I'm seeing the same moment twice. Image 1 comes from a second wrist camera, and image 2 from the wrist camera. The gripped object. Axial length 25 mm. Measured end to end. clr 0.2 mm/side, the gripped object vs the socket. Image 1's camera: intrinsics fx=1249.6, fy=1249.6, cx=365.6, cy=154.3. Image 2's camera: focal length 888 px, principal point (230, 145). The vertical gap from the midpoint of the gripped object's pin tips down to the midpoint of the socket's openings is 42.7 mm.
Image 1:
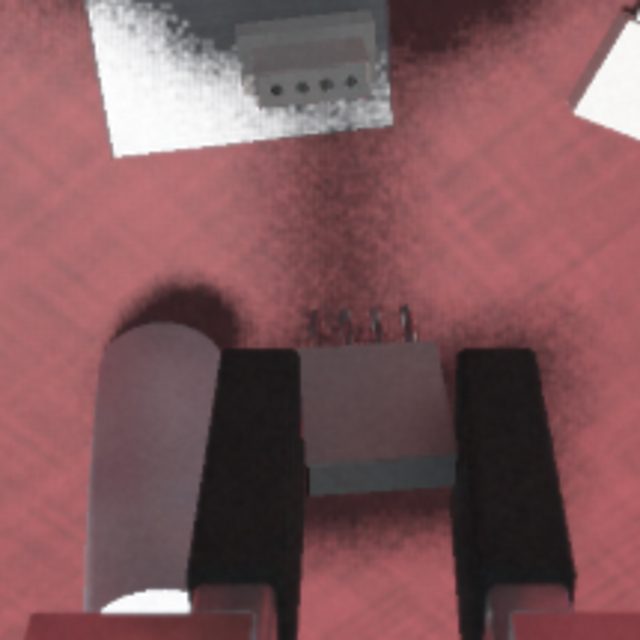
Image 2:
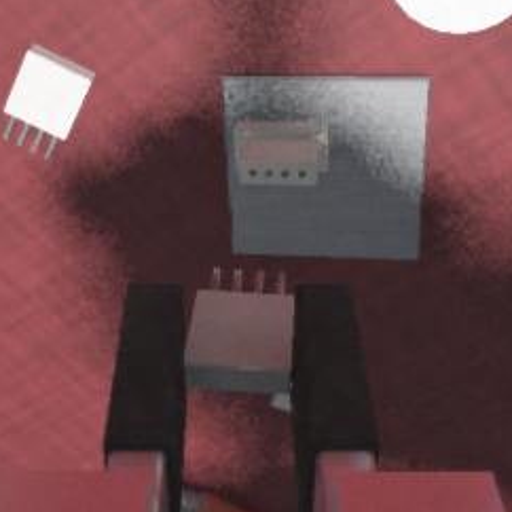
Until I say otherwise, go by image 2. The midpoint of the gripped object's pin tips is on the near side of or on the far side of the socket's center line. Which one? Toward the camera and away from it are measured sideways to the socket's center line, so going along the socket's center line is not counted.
near side
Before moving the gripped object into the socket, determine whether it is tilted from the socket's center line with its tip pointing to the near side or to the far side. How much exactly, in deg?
4° to the far side
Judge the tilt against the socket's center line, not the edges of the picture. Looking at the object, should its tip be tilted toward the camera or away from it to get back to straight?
toward
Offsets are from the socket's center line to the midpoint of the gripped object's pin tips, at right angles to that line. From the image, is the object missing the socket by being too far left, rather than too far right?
Yes
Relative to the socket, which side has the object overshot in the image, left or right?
Left
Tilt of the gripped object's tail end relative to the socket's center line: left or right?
right
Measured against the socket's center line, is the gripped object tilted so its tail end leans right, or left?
right
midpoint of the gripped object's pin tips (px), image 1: (360, 311)
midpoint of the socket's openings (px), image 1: (314, 86)
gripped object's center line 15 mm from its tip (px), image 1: (372, 403)
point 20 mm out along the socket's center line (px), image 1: (329, 155)
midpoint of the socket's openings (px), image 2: (277, 174)
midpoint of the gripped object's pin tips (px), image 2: (249, 273)
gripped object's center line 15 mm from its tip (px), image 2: (242, 332)
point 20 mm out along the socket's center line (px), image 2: (268, 231)
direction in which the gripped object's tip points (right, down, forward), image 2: [0.09, -0.46, 0.88]
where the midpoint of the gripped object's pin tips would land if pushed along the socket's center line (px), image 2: (273, 140)
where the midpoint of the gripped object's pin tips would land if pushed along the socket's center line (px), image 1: (322, 136)
